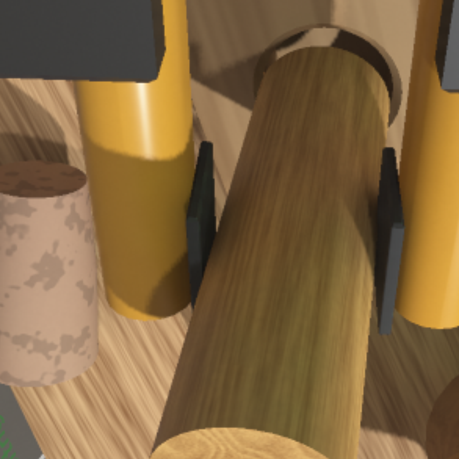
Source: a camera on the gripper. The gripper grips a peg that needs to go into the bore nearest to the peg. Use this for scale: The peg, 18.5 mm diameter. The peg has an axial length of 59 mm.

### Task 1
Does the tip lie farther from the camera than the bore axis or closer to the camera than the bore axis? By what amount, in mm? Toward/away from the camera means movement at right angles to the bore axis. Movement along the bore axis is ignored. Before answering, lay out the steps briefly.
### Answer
Tip at (323, 102), bore at (326, 91)
Gap along the axis ≈ 3.0 mm
Pushed straight in, it lands at (325, 91)
Its miss has a component of 0.4 px farther from the camera
Scale that way ≈ 5.94 px/mm
Offset = 0.4 / 5.94 = 0.1 mm
Answer: farther, 0.1 mm

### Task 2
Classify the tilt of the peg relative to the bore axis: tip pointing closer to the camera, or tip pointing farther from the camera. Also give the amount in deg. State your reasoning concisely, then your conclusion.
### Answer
If it were straight, the peg would be seen about 33° from end-on
It's seen about 36° from end-on
Its tail end leans 36 - 33 = 3° farther from the camera, so its tip points closer to the camera
Answer: closer, 3°
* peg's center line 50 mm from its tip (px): (266, 399)
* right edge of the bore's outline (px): (391, 103)
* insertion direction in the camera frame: [0.10, -0.61, 0.78]
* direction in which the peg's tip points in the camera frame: [0.12, -0.65, 0.75]
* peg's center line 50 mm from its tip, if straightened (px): (271, 385)
